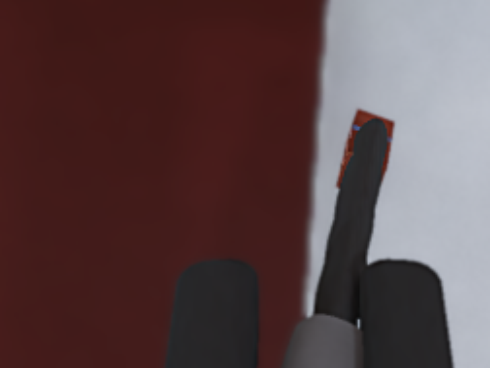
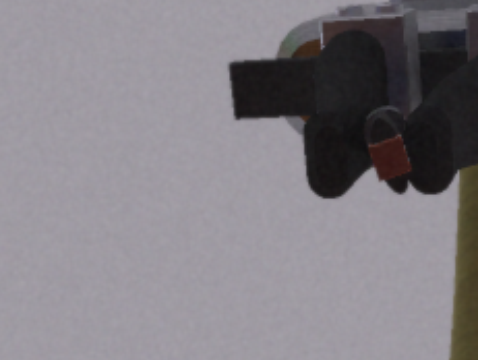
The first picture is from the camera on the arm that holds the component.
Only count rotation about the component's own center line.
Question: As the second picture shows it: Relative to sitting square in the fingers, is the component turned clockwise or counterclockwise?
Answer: Counterclockwise
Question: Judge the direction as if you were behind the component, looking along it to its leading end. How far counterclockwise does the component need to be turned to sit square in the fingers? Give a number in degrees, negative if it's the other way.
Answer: +16
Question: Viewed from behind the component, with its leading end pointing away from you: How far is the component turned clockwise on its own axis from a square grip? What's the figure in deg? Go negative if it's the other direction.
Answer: +16
